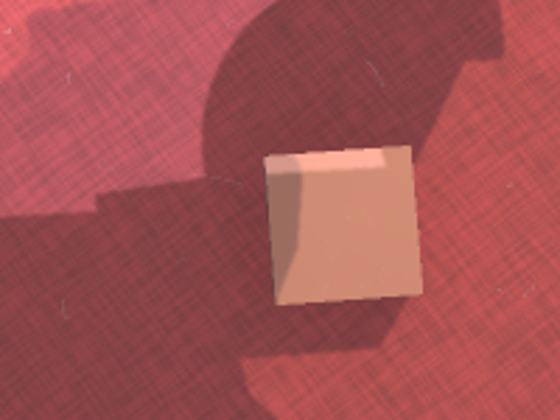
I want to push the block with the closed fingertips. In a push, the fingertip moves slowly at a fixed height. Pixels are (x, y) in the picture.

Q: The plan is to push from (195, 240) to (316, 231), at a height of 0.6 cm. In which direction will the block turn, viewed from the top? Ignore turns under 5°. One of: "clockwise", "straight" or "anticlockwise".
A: straight
